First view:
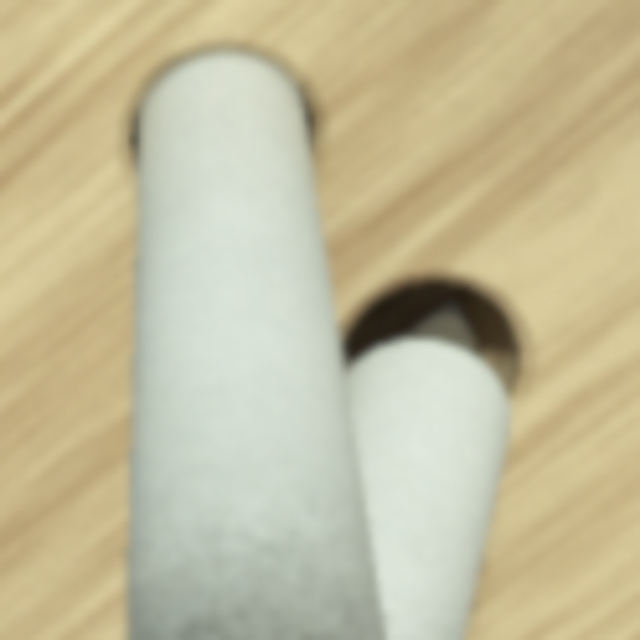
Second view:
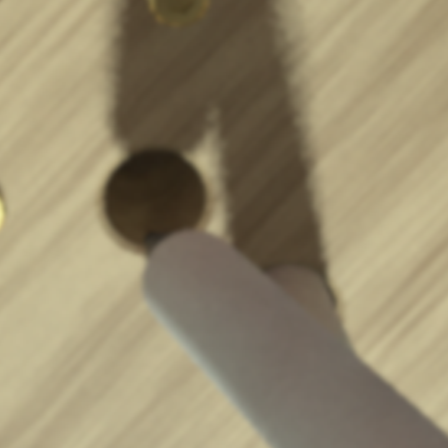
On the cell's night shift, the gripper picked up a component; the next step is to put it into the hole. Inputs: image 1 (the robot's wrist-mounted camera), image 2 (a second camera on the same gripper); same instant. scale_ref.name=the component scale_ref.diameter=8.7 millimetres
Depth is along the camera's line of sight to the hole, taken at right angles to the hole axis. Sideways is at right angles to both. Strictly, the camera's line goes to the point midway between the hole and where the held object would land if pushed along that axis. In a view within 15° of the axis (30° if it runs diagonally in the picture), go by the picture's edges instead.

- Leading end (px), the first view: [451, 310]
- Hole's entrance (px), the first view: [429, 367]
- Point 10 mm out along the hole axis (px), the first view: [444, 432]
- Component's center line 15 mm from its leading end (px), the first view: [419, 423]
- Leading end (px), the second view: [148, 237]
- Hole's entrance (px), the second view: [155, 200]
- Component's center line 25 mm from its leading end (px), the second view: [225, 313]
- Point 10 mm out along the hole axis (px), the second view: [164, 237]
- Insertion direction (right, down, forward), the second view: [-0.14, -0.30, 0.94]
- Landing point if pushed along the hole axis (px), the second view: [148, 236]
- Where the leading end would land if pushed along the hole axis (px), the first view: [451, 309]

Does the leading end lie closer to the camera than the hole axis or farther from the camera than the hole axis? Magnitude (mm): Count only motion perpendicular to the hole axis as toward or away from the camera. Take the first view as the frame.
3 mm closer

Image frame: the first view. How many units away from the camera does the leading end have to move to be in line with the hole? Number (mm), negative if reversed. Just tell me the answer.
3

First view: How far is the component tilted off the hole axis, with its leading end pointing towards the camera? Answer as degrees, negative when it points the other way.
1

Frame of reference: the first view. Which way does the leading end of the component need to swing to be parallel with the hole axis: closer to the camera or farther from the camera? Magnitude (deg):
1 deg farther

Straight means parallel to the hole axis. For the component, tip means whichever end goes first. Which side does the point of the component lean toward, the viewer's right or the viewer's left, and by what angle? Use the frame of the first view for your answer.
The viewer's right, 11°

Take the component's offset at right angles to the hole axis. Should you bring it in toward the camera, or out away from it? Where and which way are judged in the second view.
In toward the camera

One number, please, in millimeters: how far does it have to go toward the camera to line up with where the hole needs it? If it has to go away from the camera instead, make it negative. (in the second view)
+3 mm
